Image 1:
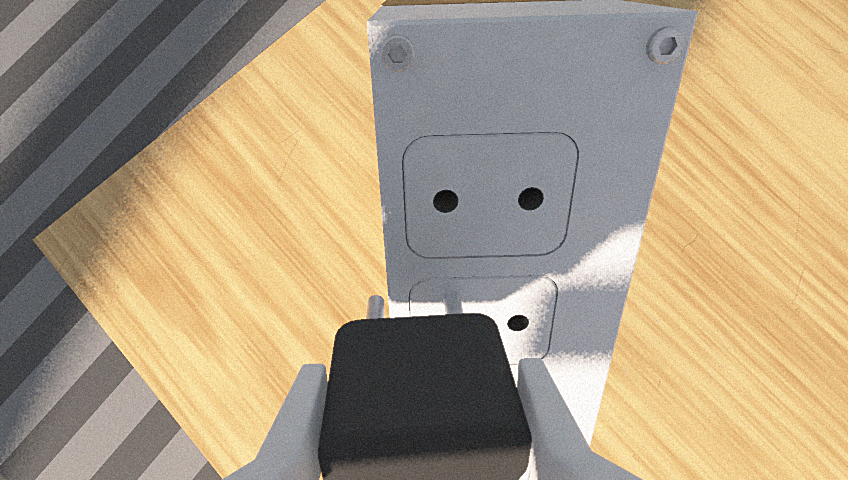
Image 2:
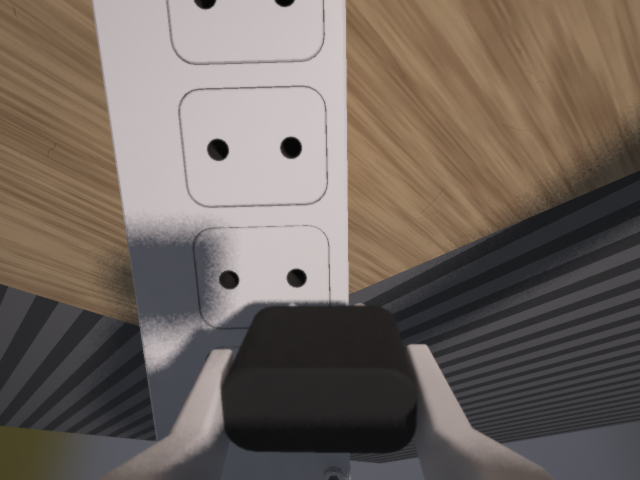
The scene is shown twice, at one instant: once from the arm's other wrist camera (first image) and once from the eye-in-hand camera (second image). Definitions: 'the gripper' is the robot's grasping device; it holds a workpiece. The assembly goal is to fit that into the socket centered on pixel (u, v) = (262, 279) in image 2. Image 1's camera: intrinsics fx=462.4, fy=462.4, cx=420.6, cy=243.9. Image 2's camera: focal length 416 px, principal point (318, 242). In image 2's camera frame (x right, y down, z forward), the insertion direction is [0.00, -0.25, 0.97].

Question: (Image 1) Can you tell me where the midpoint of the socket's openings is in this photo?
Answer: (481, 324)
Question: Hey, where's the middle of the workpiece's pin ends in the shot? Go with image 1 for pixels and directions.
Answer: (413, 298)
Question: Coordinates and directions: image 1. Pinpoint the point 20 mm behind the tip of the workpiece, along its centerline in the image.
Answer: (418, 355)
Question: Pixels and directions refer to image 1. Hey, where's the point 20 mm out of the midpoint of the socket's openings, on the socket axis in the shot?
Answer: (492, 382)
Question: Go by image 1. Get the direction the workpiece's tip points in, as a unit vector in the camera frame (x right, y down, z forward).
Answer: [-0.06, -0.50, 0.86]
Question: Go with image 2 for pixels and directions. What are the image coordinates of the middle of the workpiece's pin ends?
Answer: (326, 309)
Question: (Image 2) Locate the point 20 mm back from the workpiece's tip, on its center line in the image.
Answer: (323, 344)
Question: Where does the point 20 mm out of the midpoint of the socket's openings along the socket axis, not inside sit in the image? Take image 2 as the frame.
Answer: (252, 307)
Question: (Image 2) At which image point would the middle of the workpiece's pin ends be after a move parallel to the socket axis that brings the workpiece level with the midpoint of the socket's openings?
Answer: (326, 308)
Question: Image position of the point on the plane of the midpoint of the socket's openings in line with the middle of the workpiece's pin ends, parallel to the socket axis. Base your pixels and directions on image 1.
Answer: (413, 296)
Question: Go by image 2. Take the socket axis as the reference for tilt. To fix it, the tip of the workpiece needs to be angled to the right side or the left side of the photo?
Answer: It needs to be angled to the left side.
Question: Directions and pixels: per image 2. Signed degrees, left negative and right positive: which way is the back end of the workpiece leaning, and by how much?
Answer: -2.9°
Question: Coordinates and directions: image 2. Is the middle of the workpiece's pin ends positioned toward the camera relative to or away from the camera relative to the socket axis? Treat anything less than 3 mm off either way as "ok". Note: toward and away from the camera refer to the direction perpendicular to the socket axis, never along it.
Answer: Away
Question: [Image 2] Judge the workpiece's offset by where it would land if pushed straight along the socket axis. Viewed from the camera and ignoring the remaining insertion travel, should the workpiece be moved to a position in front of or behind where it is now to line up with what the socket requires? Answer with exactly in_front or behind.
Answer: in_front
